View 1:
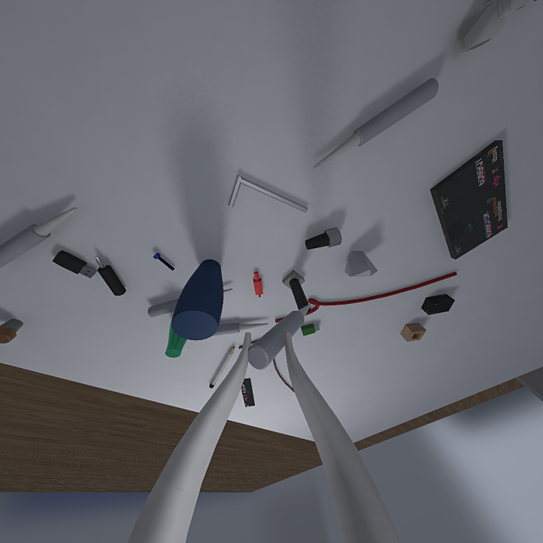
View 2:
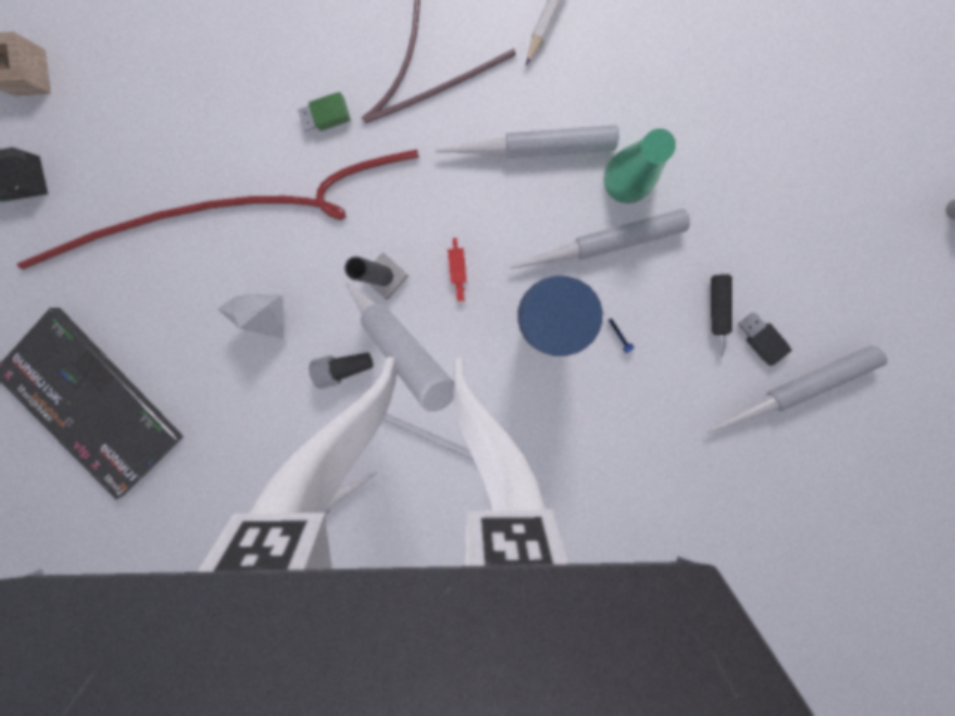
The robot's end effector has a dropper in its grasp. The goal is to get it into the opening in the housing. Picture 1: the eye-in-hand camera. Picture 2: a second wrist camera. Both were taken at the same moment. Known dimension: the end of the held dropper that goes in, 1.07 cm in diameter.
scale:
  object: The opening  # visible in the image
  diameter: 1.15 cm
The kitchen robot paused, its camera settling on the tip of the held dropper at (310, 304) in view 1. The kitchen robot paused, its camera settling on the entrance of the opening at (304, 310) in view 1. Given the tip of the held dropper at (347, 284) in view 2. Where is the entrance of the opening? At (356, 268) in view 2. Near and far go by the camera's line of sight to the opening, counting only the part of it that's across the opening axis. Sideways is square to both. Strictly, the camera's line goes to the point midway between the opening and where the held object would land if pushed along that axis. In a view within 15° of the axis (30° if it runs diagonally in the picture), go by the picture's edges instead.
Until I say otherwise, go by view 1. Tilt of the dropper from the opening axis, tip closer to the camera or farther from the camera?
Farther
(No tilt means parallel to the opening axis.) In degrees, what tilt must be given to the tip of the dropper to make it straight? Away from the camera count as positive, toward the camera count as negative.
-38°
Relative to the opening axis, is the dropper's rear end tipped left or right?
Left
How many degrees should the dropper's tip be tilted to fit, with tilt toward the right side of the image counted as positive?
-21°
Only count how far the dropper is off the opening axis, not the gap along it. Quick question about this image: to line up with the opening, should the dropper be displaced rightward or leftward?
It should be displaced leftward.
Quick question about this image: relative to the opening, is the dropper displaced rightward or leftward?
It's displaced rightward.
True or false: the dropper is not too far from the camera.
True
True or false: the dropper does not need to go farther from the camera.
False
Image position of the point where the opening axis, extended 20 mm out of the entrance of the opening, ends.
(310, 323)
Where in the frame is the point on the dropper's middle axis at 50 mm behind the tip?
(295, 319)
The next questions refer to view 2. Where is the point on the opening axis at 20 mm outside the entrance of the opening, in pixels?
(342, 264)
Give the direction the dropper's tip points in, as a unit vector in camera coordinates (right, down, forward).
[-0.50, -0.47, 0.72]
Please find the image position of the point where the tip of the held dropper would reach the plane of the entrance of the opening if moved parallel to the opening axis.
(348, 284)
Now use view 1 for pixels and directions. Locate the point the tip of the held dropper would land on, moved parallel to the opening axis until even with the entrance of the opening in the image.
(309, 304)
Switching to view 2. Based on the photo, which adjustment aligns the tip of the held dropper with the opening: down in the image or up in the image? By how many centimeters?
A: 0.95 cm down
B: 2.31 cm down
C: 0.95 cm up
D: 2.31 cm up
C
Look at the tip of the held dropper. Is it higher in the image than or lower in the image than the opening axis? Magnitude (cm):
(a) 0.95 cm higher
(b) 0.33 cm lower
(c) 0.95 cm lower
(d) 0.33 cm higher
c
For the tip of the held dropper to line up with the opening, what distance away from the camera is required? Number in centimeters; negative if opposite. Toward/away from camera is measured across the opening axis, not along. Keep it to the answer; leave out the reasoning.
-0.29
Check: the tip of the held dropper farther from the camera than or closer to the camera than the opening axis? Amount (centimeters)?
Farther, 0.29 cm
